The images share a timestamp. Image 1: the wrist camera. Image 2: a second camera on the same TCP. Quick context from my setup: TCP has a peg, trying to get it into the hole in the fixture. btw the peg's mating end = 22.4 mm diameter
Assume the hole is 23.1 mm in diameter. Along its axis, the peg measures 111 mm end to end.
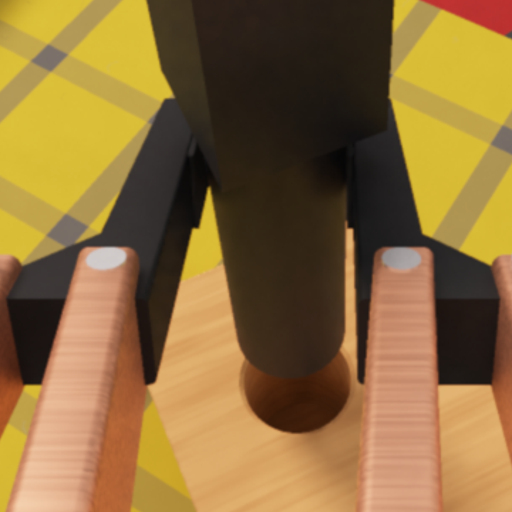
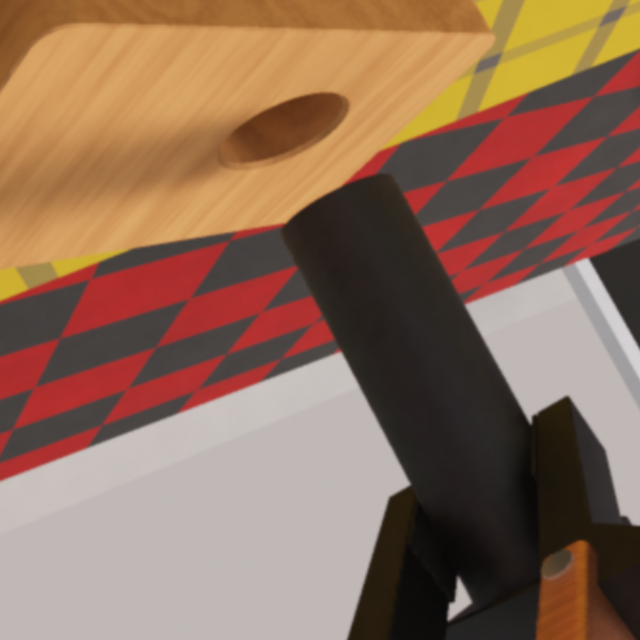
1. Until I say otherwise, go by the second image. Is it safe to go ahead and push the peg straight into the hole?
Not yet. Swing the peg's tail end 3° nearer to the camera, pivoting on its tip. Shift the peg 2 mm to the left and 4 mm nearer to the camera. Then push it straight in.
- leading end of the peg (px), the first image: (290, 327)
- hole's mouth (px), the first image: (297, 379)
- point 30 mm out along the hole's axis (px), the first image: (292, 318)
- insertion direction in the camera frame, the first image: [0.00, 0.57, 0.82]
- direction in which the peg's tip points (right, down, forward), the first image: [0.01, 0.62, 0.79]
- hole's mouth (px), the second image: (284, 132)
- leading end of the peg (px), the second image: (338, 206)
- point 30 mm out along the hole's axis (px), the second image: (359, 280)
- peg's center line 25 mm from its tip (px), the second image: (404, 330)
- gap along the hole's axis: 15 mm
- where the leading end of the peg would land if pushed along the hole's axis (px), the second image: (301, 134)
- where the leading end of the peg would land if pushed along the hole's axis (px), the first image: (293, 357)

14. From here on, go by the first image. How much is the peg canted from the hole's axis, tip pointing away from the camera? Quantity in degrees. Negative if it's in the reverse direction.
-3

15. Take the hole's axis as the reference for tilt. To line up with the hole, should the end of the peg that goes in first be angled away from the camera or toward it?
away
